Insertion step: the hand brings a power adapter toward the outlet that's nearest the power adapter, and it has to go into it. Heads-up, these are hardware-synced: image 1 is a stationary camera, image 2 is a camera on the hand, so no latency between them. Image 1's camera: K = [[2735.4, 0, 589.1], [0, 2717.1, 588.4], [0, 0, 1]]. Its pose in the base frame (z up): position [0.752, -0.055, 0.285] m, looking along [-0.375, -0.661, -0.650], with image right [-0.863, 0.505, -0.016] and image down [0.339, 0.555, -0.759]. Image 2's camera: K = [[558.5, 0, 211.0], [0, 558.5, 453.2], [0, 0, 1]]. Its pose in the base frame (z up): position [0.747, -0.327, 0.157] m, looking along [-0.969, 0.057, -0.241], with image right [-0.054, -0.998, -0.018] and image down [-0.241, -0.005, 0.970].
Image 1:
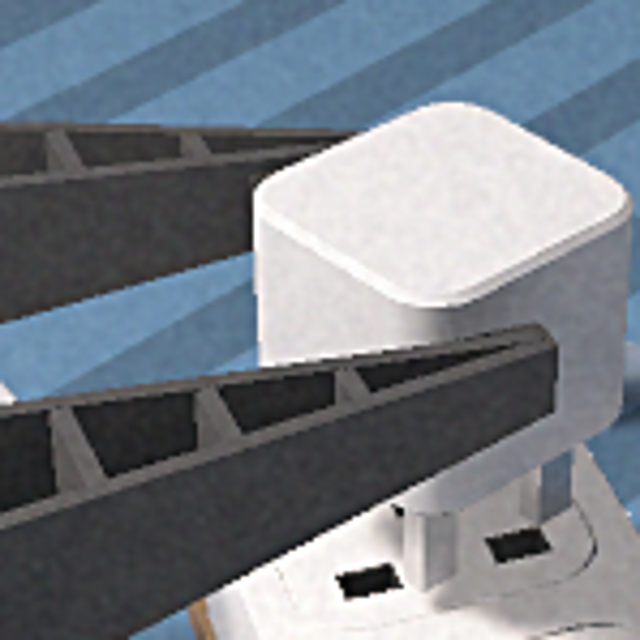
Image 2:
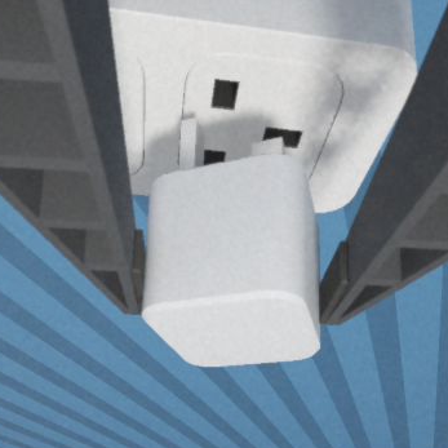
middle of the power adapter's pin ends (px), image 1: [441, 515]
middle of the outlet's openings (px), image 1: [423, 523]
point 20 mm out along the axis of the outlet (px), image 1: [415, 411]
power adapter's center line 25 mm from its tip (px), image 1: [442, 371]
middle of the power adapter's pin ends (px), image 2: [240, 149]
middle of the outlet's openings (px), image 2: [254, 134]
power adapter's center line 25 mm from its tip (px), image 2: [238, 234]
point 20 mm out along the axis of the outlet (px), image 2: [254, 199]
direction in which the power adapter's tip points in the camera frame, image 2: [0.03, -0.98, 0.19]
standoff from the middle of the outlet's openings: 3.4 mm
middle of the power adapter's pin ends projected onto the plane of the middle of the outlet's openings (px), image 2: [240, 138]
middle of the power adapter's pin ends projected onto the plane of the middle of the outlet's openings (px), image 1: [443, 533]
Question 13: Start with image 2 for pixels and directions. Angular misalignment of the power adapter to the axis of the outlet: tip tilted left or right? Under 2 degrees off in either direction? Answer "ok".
ok
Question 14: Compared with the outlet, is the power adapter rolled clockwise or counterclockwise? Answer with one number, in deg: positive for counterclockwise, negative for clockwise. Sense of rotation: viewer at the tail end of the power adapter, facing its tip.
25.0
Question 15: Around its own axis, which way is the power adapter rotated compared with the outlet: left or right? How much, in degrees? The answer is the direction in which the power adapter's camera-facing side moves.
left, 25.0 degrees
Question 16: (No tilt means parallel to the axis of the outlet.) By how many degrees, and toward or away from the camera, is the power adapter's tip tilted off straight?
3.0 degrees, toward the camera.
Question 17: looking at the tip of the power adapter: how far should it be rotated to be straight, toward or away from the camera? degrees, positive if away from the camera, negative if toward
+3.0°
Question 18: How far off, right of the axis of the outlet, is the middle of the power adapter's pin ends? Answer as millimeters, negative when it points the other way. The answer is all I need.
-3.6
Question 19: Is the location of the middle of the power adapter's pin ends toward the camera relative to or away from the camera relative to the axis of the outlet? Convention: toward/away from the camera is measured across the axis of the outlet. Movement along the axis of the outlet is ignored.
away
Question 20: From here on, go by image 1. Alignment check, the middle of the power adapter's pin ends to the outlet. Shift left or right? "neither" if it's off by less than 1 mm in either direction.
left
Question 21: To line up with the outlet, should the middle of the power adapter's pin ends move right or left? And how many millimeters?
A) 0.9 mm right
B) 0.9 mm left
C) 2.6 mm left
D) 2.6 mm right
C
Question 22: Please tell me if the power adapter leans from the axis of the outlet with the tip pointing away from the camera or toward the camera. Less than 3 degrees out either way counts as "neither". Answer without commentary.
neither
